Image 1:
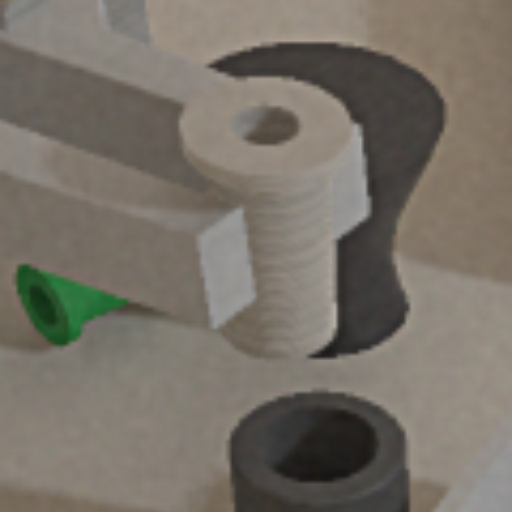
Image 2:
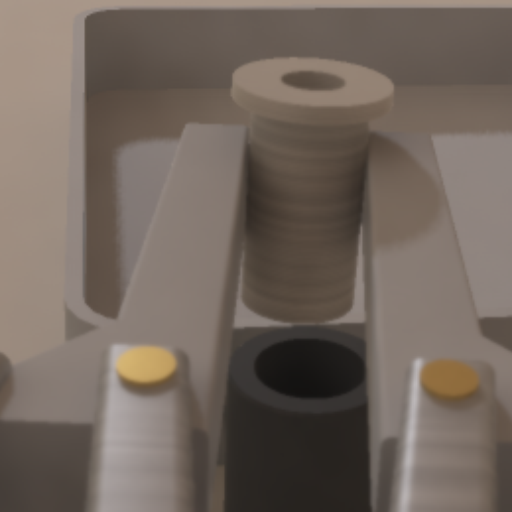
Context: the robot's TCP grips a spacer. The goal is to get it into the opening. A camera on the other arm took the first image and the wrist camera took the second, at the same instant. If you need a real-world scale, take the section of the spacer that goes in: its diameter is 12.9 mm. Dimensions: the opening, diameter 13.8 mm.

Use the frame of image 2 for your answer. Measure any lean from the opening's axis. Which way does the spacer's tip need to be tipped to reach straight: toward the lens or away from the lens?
Away from the lens, by 3°.
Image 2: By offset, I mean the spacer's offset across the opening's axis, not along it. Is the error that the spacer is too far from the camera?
No
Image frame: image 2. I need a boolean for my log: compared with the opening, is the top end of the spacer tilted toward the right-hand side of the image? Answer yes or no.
yes
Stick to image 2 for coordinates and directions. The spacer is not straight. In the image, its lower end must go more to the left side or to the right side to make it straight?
right
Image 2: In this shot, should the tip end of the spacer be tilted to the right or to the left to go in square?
It should be tilted to the right.
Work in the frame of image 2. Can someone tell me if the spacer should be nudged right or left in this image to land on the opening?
It should be nudged right.
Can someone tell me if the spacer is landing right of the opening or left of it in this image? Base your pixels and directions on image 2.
It's landing left of it.
